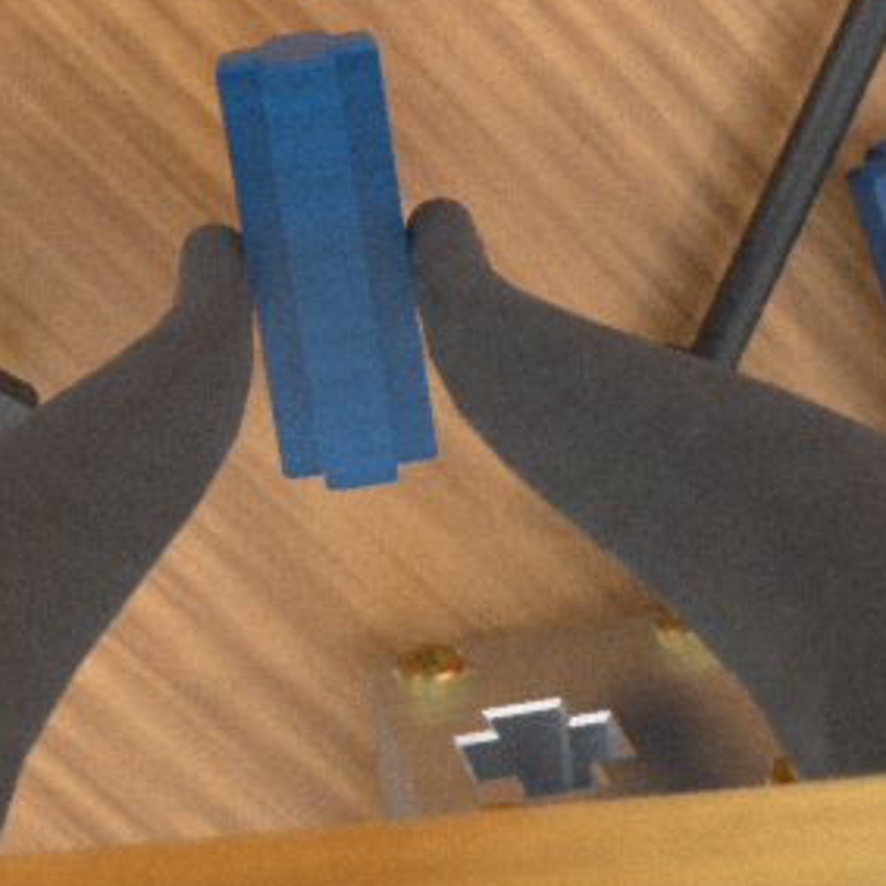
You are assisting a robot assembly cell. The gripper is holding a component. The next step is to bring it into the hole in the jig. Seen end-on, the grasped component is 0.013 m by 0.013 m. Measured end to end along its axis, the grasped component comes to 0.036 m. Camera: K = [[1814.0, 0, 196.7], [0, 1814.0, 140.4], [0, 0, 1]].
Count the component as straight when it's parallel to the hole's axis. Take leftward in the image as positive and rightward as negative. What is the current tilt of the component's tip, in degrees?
-2°
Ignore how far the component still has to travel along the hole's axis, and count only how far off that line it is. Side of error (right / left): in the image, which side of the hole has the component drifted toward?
Left
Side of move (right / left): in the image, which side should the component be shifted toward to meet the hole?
Right
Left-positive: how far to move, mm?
-13.1 mm
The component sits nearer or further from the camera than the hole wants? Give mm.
Nearer, 1.9 mm.
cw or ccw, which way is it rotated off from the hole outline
cw
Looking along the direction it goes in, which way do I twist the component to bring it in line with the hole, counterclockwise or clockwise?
Twist it 8° counterclockwise.
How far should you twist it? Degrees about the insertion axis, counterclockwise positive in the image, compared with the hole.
+8
